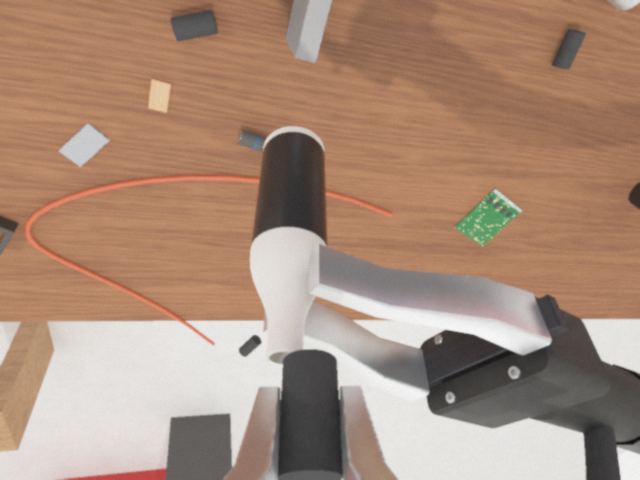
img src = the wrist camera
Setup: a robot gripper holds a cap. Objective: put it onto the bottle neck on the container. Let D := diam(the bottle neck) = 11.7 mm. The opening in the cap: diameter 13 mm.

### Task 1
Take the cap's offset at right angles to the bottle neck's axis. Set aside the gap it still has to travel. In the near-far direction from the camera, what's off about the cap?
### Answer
It's too near the camera.

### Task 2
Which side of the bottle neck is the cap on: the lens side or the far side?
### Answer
the lens side

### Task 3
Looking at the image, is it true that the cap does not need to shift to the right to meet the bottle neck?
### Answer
Yes

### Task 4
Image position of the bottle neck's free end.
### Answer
[284, 358]

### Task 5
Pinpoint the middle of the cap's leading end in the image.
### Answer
[309, 361]

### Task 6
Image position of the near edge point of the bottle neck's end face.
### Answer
[284, 350]

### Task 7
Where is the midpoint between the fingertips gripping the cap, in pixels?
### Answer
[310, 413]

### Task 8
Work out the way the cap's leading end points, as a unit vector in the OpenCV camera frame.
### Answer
[-0.02, -0.75, 0.66]

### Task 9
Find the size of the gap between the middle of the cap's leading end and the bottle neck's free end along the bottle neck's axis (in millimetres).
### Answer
2.4 mm

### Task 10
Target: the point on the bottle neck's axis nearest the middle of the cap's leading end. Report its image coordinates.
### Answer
[284, 365]

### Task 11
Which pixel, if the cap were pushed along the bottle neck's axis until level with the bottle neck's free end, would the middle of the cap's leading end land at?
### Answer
[309, 353]
